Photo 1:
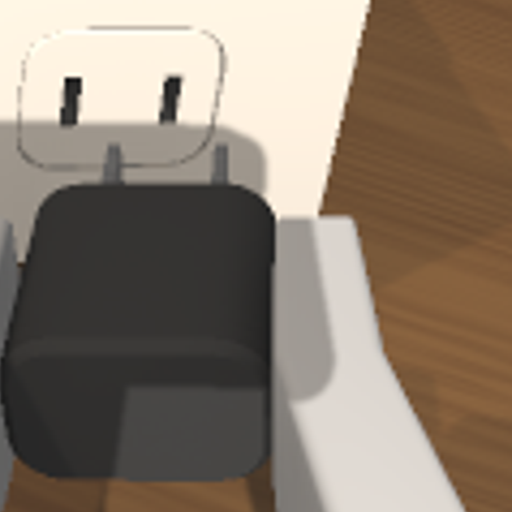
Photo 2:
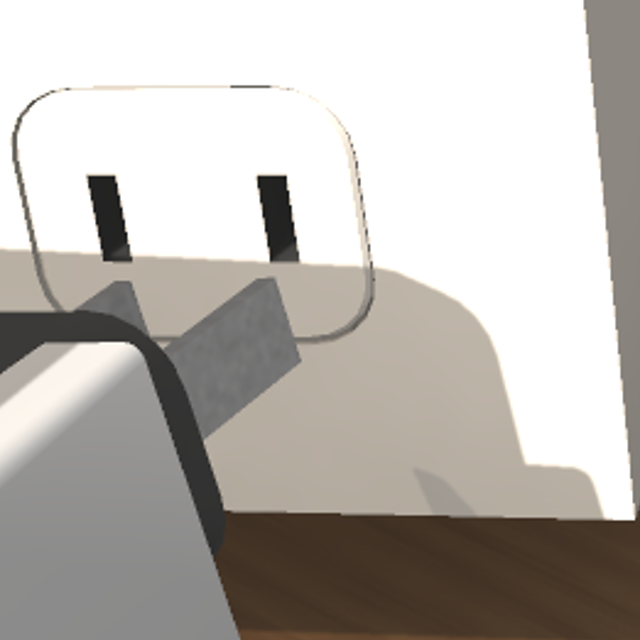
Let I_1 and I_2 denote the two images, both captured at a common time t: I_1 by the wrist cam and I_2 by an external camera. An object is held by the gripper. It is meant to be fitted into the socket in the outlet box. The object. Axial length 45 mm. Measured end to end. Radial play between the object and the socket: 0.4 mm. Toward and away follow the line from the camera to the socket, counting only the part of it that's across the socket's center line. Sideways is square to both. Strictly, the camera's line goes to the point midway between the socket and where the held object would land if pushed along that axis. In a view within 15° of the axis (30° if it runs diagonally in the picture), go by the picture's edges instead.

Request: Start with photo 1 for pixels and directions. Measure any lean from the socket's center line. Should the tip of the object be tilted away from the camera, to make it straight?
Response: No
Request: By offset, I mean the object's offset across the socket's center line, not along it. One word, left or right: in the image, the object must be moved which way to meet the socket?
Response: left
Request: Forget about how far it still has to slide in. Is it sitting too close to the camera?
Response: No
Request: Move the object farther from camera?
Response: No
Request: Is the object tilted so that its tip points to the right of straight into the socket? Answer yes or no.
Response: yes
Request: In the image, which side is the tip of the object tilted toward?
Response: Right
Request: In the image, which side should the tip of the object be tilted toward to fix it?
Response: Left
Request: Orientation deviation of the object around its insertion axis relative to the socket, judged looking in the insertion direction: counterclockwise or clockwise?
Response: counterclockwise
